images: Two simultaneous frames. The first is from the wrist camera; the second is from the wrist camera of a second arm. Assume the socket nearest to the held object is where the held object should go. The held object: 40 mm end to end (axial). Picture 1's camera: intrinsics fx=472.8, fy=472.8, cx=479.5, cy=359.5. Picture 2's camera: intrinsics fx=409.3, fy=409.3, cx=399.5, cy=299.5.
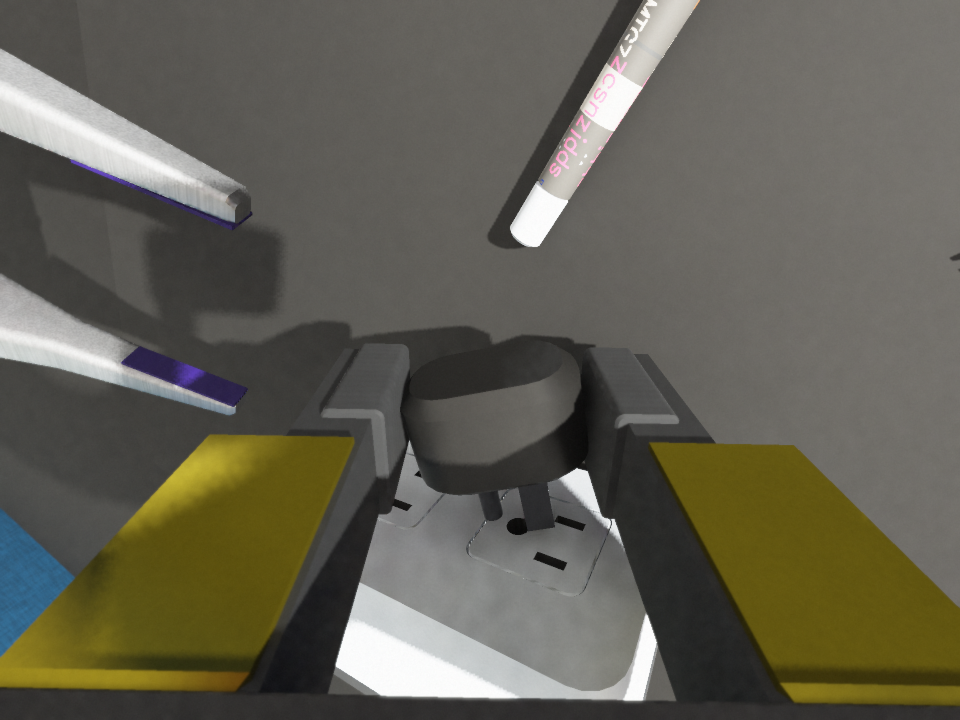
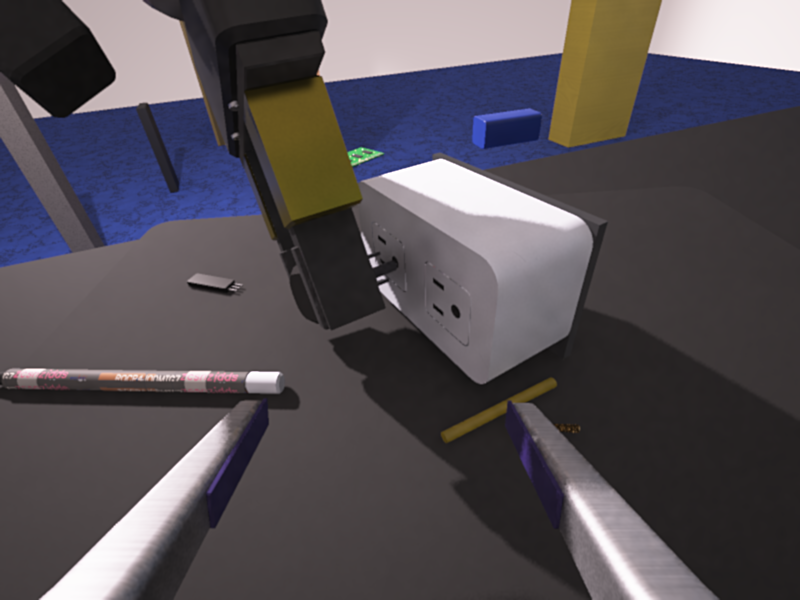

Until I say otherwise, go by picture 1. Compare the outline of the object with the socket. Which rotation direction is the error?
Counterclockwise

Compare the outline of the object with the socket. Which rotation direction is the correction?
Clockwise

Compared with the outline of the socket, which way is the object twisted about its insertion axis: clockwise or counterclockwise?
It's twisted counterclockwise.

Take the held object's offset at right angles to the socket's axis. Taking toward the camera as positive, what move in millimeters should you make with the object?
3 mm

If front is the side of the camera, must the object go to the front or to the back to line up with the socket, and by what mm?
To the front, 3 mm.

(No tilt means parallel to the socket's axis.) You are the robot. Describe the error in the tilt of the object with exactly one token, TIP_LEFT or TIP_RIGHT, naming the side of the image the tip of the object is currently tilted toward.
TIP_RIGHT

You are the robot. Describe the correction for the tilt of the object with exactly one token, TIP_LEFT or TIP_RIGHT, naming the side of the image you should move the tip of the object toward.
TIP_LEFT

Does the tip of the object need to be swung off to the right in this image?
No.

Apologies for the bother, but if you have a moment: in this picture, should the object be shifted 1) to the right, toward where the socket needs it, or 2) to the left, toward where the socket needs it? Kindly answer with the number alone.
1

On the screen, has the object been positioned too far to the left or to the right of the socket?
It has been positioned too far to the left.

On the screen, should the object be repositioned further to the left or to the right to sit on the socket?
It should be repositioned further to the right.
